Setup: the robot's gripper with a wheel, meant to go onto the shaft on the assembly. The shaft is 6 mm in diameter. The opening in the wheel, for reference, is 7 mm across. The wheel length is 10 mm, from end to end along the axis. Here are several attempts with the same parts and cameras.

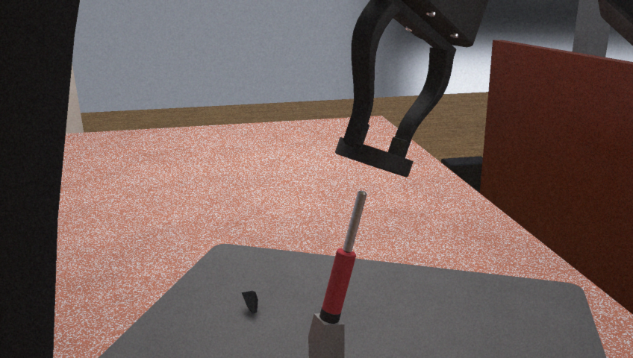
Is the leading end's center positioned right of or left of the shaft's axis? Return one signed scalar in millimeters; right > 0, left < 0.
0.7

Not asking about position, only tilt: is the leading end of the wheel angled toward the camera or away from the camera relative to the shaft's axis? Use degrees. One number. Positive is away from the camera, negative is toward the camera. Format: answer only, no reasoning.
-8

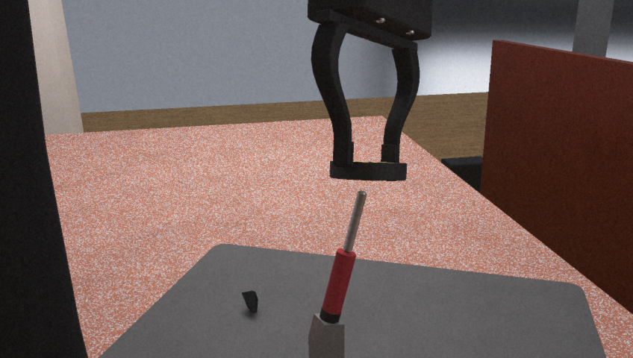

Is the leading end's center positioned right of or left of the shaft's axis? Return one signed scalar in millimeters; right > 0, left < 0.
0.9

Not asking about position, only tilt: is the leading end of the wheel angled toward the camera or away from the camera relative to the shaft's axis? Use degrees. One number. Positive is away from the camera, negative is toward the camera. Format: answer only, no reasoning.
-7

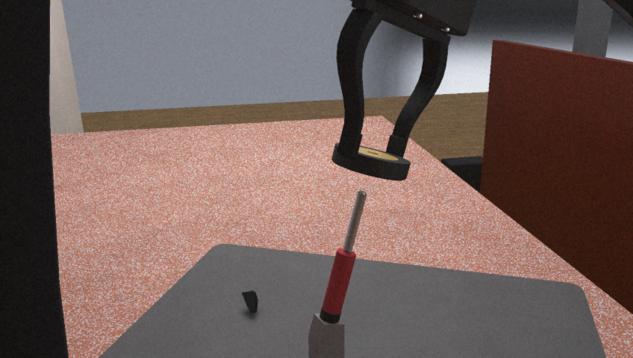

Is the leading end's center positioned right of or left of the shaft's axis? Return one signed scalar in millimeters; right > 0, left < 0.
0.0

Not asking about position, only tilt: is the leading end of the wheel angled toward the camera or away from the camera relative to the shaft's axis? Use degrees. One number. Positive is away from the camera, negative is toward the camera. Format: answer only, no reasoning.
0

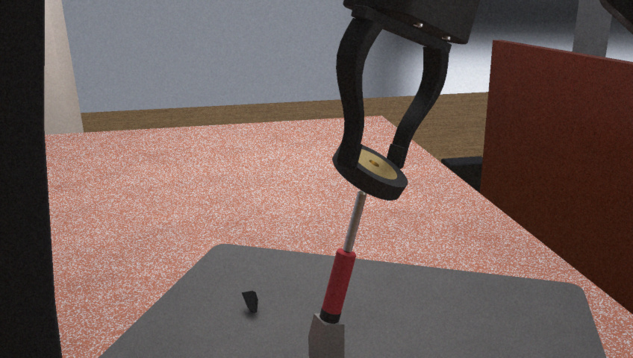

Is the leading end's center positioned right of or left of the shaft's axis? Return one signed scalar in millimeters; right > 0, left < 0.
-0.6

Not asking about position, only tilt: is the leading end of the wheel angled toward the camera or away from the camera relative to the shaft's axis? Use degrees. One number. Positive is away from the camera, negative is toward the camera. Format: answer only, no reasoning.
11

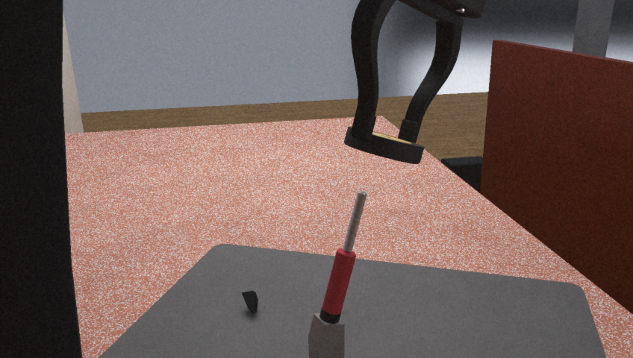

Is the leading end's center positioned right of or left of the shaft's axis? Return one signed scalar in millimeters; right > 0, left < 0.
4.8

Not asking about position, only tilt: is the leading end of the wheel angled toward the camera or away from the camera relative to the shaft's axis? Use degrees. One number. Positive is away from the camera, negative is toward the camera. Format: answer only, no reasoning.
-2

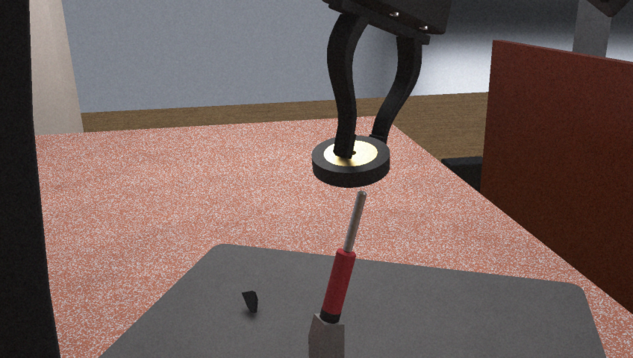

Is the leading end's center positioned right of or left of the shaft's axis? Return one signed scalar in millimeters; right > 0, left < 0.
-10.3

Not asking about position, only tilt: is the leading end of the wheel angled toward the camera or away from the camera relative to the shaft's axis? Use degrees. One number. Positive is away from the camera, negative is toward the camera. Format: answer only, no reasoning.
22

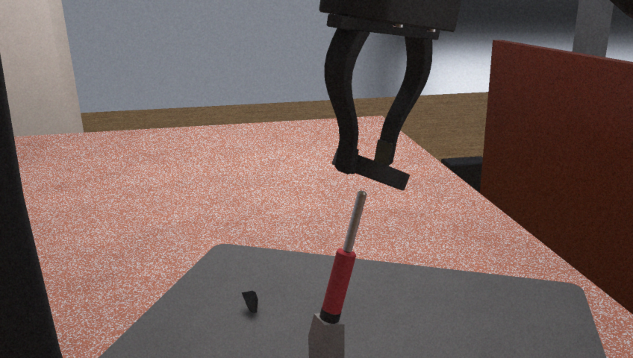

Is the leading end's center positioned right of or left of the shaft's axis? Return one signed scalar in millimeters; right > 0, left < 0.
0.5

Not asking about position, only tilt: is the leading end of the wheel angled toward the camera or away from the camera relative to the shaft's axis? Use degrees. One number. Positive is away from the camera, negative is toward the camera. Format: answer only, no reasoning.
-9
